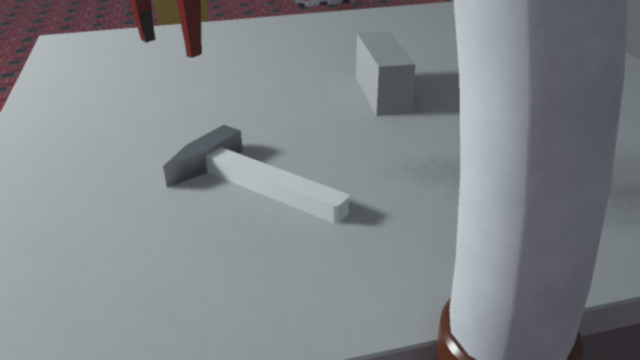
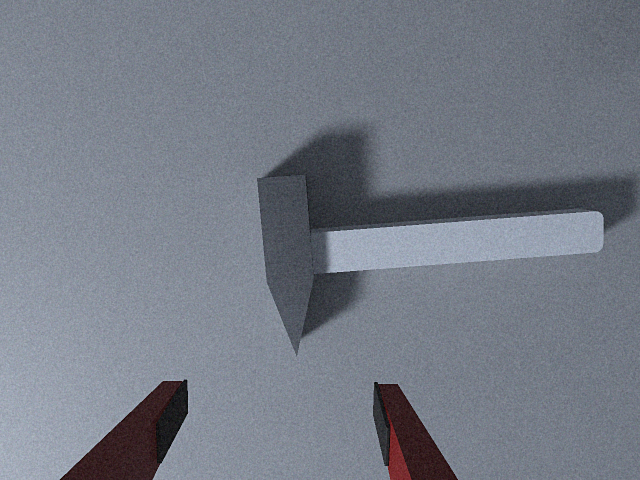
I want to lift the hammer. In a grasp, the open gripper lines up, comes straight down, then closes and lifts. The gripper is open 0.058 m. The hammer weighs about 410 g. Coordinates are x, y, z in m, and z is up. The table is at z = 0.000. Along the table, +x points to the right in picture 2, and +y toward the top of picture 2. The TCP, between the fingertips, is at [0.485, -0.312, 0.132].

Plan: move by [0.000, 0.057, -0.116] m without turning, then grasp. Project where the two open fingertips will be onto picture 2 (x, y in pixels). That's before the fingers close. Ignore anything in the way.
[240, 194] and [349, 196]

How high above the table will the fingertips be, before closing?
0.016 m

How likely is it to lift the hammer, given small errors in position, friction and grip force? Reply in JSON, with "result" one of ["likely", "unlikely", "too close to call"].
{"result": "likely"}

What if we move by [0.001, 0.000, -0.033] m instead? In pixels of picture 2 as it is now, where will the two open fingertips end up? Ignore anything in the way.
[213, 355] and [365, 357]

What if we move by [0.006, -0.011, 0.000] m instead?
[207, 429] and [390, 432]
